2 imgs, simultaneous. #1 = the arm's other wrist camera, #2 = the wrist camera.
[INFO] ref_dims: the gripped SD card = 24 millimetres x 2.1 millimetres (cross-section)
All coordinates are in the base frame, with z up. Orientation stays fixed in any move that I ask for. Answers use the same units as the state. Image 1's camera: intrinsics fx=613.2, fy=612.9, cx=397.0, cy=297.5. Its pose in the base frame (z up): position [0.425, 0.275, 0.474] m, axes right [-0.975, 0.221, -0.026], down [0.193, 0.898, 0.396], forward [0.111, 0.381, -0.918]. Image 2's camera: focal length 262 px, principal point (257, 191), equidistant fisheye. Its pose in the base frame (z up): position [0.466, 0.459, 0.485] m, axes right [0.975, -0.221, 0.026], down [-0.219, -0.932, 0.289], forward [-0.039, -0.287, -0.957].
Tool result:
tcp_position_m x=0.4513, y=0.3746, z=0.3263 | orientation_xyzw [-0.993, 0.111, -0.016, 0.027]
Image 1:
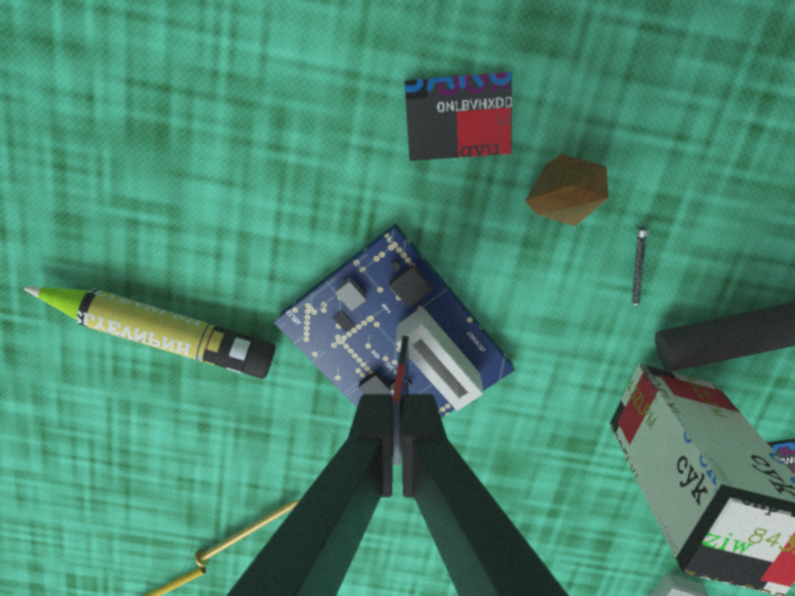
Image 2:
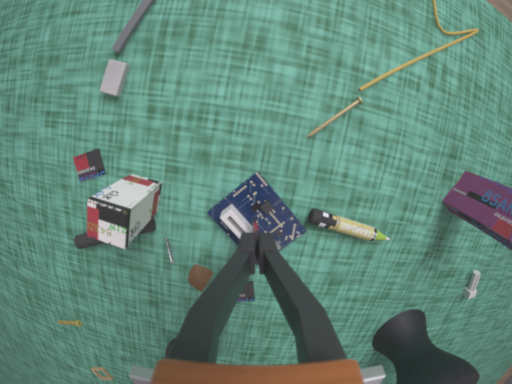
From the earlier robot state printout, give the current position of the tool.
x=0.4513, y=0.3746, z=0.3263
